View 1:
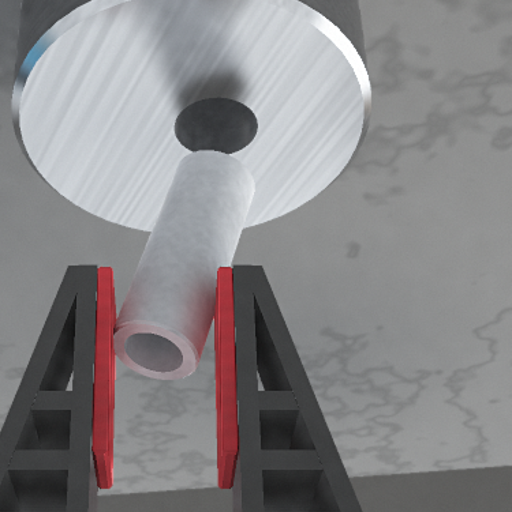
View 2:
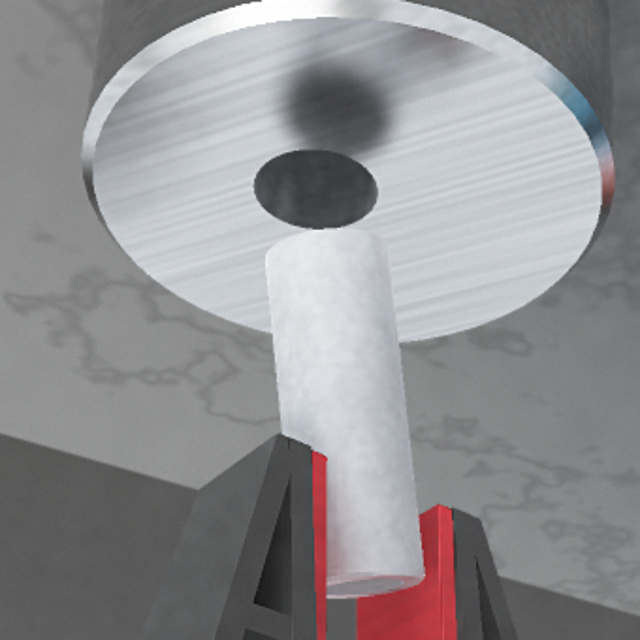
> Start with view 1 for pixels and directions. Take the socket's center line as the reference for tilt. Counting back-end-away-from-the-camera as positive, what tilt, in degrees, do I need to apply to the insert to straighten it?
7 degrees
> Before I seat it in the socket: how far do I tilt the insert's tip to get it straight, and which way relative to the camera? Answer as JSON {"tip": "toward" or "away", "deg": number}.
{"tip": "toward", "deg": 7}
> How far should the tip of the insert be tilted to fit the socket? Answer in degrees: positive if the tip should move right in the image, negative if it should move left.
-15°
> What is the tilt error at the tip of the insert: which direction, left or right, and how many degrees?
Right, 15°
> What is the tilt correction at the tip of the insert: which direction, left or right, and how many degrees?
Left, 15°
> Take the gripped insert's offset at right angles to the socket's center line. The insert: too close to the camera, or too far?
Too far
